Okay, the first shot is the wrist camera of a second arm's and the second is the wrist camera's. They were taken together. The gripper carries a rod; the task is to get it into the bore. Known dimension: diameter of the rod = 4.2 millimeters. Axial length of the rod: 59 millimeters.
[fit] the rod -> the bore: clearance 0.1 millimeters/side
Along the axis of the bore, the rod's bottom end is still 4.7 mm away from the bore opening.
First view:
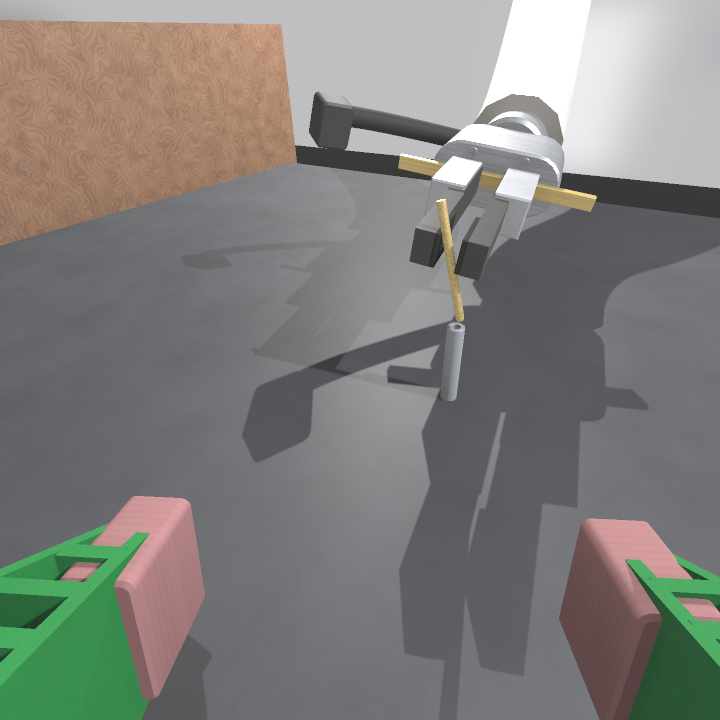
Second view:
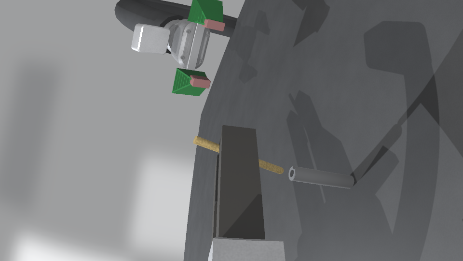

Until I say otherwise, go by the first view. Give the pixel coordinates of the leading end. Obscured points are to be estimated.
[460, 321]
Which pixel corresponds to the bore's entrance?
[456, 326]
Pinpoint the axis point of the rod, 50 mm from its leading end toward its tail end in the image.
[444, 221]
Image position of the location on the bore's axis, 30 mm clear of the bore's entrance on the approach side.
[462, 272]
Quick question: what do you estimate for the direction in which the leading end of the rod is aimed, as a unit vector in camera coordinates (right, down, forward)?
[0.25, 0.86, 0.45]
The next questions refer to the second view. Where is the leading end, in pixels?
[282, 171]
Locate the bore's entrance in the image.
[291, 173]
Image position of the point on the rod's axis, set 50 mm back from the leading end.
[211, 145]
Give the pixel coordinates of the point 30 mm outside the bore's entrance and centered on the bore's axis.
[245, 165]
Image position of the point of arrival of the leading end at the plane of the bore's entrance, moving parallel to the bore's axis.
[289, 172]
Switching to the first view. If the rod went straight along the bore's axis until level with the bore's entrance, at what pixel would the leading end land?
[459, 329]
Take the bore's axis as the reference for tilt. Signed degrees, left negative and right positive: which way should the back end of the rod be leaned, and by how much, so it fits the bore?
+14°
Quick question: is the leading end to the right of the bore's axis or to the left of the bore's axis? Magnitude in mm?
right, 1.9 mm
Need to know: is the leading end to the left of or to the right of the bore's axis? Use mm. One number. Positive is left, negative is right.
-1.9
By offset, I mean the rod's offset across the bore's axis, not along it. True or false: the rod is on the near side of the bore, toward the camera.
True
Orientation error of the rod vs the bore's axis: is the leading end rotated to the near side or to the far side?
near side
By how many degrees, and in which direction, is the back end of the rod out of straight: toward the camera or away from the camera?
5°, away from the camera
